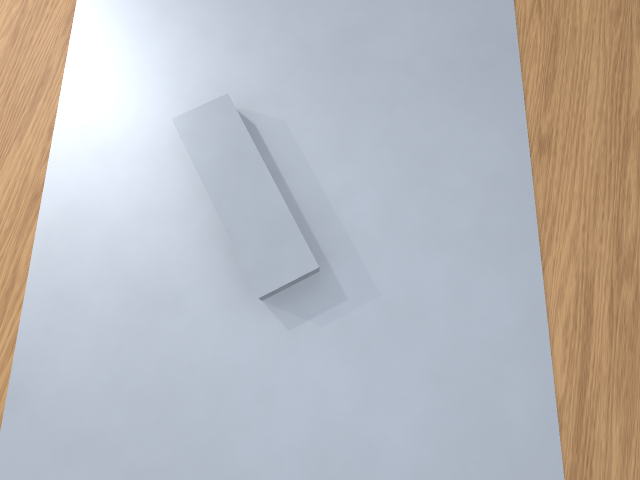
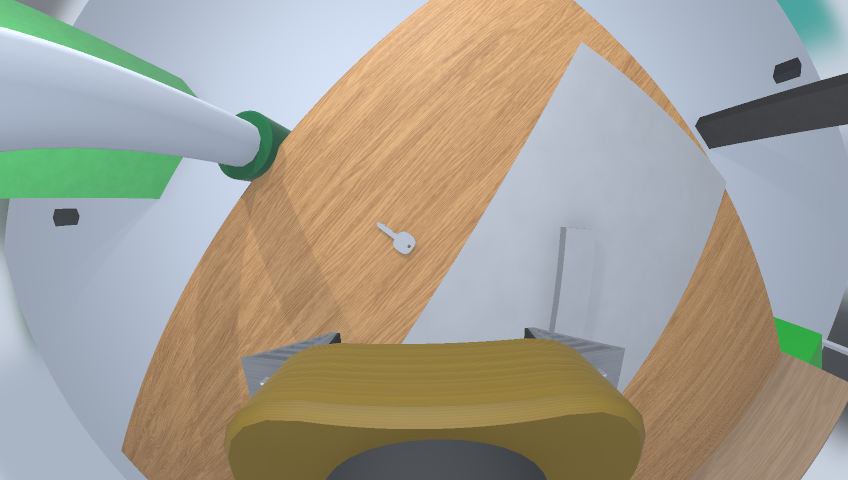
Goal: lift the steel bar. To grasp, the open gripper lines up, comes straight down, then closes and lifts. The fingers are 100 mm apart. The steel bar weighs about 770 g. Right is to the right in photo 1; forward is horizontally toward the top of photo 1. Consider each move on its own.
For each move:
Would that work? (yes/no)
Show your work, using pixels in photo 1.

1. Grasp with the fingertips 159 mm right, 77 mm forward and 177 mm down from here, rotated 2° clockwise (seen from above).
Open fingertips: [168, 219] and [308, 145]
Their height above the table: 25 mm
Way in: clear.
Between the pads: nothing. They close 8 mm short of it.
Answer: no

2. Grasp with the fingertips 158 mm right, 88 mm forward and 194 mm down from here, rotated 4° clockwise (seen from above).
Open fingertips: [175, 209] and [308, 144]
Their height above the table: 7 mm
Way in: clear.
The fingers overlap it by 10 mm from their tips.
Width at the pads: 41 mm
Once gripped, the pads press on it head-on.
Weight: about 770 g
Center of mass: [244, 194], 13 mm horizontally from the middle of where it's gripped
The pads can hold that.
Answer: yes

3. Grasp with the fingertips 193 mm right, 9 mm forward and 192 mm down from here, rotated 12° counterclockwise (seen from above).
Open fingertips: [234, 348] and [349, 238]
Their height above the table: 10 mm
Way in: clear.
The fingers overlap it by 8 mm from their tips.
They meet a corner or a slope.
That's too steep for friction to hold.
Answer: no
